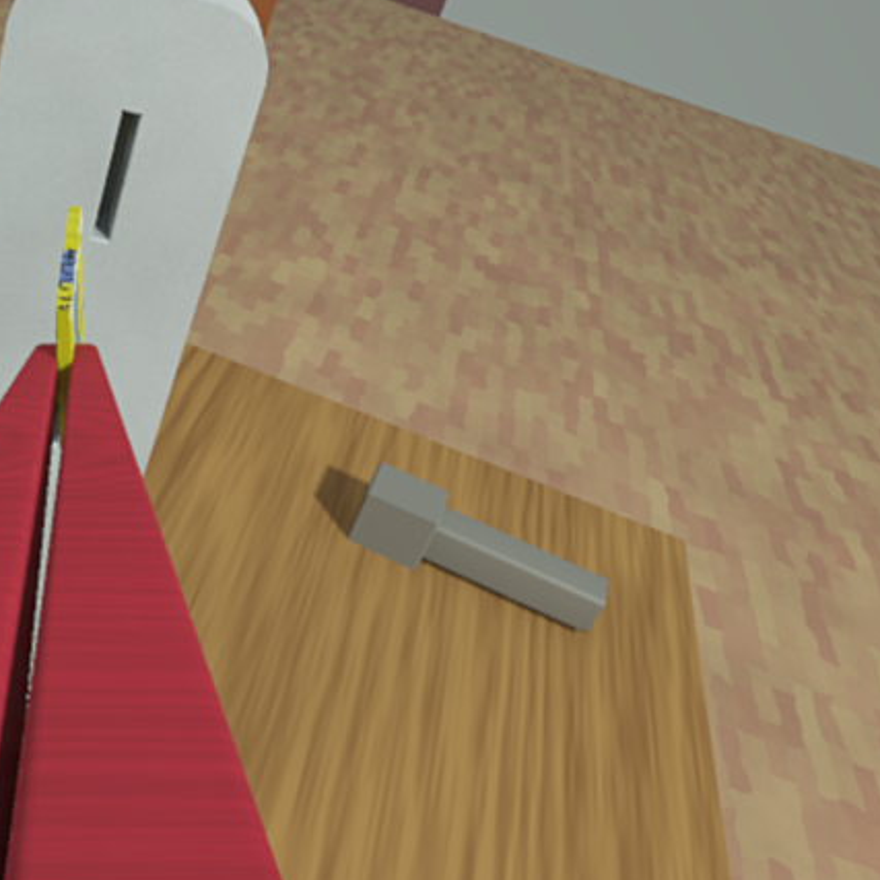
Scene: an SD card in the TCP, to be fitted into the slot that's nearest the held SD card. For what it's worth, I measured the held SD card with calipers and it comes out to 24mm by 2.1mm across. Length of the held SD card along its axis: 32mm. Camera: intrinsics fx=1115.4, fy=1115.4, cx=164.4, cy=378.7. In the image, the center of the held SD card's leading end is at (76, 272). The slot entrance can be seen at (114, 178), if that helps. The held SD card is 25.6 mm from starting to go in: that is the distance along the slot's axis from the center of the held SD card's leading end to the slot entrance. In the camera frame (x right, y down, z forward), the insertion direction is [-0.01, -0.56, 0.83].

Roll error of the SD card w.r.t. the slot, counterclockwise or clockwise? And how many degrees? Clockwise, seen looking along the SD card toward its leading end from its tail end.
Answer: 13 degrees counterclockwise
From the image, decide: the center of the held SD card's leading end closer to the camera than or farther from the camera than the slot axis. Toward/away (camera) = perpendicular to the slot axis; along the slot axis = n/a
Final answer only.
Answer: Farther
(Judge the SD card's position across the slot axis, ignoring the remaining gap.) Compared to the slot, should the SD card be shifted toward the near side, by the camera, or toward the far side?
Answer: Toward the near side, 6 mm.
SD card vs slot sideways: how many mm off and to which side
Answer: 5 mm, left
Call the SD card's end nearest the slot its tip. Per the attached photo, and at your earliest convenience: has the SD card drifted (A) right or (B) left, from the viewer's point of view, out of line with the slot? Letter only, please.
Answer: B
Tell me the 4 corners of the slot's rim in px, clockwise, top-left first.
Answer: (121, 111), (140, 115), (108, 241), (91, 237)
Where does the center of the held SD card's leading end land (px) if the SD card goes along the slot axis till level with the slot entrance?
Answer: (84, 205)
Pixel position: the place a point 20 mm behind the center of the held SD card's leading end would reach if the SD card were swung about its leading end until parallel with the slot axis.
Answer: (69, 337)
